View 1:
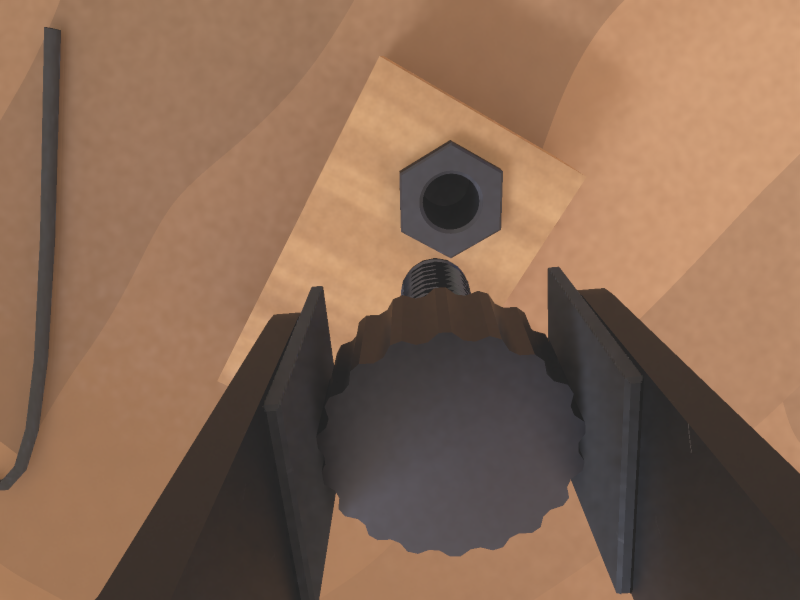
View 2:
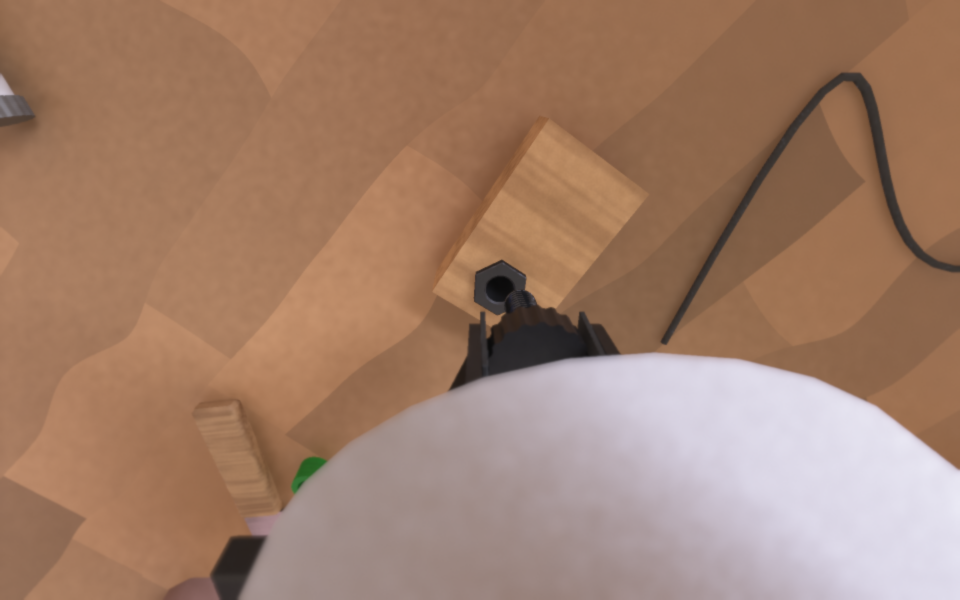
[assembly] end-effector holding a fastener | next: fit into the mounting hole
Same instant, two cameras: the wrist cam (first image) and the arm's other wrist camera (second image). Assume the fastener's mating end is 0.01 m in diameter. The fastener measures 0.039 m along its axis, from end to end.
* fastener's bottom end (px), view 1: (435, 289)
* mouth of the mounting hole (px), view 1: (451, 202)
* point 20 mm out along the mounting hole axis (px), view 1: (460, 231)
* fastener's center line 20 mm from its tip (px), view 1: (441, 353)
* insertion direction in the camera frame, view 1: [0.00, -0.35, 0.94]
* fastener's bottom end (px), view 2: (519, 303)
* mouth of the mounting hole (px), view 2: (499, 290)
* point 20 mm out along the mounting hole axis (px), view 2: (503, 314)
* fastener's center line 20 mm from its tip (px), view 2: (528, 332)
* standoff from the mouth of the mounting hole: 26 mm
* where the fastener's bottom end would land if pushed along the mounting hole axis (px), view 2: (513, 273)
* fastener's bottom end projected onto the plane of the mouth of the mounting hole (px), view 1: (428, 239)

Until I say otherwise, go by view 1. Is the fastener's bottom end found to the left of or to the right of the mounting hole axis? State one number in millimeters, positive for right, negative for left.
-4

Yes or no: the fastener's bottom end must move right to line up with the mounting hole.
yes

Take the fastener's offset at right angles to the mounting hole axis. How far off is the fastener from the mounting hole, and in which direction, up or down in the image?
7 mm down

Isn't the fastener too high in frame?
No

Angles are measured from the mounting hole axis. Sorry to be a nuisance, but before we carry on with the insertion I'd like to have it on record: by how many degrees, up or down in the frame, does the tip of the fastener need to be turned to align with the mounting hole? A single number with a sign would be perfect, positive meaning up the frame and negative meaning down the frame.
-2°

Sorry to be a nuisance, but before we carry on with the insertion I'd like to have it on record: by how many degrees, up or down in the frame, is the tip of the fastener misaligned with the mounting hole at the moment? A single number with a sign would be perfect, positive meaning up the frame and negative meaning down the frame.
+2°
